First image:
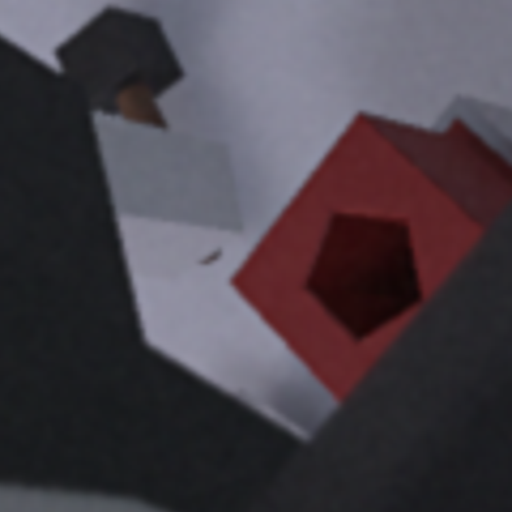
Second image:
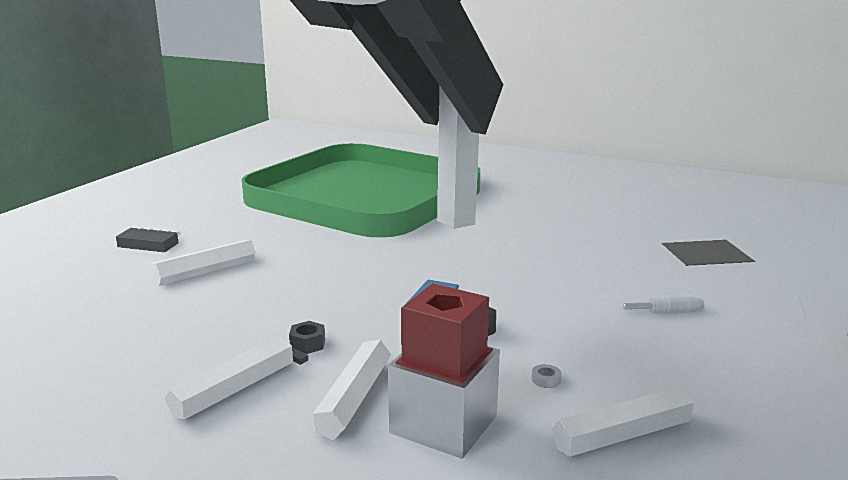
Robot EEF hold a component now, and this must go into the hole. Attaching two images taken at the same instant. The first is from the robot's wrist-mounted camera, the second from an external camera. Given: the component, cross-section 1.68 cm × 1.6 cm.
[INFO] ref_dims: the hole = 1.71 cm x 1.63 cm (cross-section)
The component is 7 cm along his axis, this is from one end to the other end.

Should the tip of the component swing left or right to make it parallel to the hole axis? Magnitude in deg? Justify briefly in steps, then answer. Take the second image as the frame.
Tip at (457, 220)
30 mm back along its center line: (459, 156)
If it were straight, that would be at (458, 154)
The difference has a component of 0.6 px right
At about 2.36 px/mm, that's 0.6 / 2.36 = 0.3 mm
Its rear end leans asin(0.3 / 30) = 1° that way, so its tip points left
Final answer: Right, 1 degree

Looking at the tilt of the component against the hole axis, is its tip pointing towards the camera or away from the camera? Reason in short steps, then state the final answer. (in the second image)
If it were straight, the component would be seen about 69° from end-on
It's seen about 64° from end-on
Its rear end leans 69 - 64 = 5° towards the camera, so its tip points away from the camera
Final answer: Away

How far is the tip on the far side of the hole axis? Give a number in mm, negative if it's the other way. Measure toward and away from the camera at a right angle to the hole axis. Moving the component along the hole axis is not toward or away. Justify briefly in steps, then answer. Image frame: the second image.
The second image: tip at (457, 220), hole at (445, 301)
The first image: tip at (182, 203), hole at (363, 270)
Let g be the gap along the axis, d the offset away from the second image's camera, and s the offset to the right in the second image
s ≈ 4.4 mm
In the second image it looks 35.6 mm out along the axis: 0.89 g + 0.45 d = 35.6
In the first image it looks 20.9 mm out along the axis: 0.5 g + 0.86 d - 0.12 s = 20.9
Solving: g = 38.8 mm, d = 2.4 mm
Final answer: 2.4

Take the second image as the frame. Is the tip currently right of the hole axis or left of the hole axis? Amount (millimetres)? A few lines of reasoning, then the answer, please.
Tip at (457, 220), hole at (445, 301)
Gap along the axis ≈ 38.6 mm
Pushed straight in, it lands at (455, 299)
Its miss has a component of 9.6 px right
Scale that way ≈ 2.19 px/mm
Offset = 9.6 / 2.19 = 4.4 mm
Final answer: Right, 4.4 mm

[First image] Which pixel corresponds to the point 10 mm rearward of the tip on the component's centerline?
(138, 195)

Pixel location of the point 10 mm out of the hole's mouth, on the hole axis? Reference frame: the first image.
(322, 264)

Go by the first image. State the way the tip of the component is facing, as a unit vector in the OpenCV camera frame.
[0.60, 0.17, 0.78]

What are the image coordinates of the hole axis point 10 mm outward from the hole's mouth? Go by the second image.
(446, 281)

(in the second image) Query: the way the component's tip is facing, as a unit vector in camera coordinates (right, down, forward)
[0.00, 0.89, 0.46]

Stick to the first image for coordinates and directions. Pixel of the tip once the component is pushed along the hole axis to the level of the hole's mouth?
(353, 232)

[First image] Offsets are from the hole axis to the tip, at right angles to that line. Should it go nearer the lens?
Yes

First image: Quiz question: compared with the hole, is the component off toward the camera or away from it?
Away from it
